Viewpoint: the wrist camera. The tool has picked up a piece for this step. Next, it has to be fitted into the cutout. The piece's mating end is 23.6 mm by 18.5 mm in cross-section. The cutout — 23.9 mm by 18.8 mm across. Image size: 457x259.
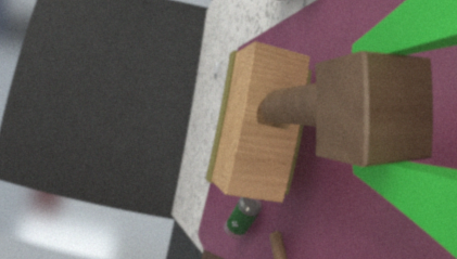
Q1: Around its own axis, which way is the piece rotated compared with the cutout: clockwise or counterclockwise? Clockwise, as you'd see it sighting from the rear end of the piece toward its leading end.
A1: counterclockwise

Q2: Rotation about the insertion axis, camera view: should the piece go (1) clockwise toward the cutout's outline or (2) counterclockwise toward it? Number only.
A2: 1

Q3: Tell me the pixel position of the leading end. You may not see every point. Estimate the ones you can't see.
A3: x=280, y=109

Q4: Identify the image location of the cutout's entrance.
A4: x=275, y=115

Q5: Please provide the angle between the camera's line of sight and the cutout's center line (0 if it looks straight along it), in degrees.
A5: 24 degrees

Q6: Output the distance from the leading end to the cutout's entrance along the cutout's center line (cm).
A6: 0.60 cm

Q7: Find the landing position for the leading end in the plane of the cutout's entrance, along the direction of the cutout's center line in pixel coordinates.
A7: x=275, y=109
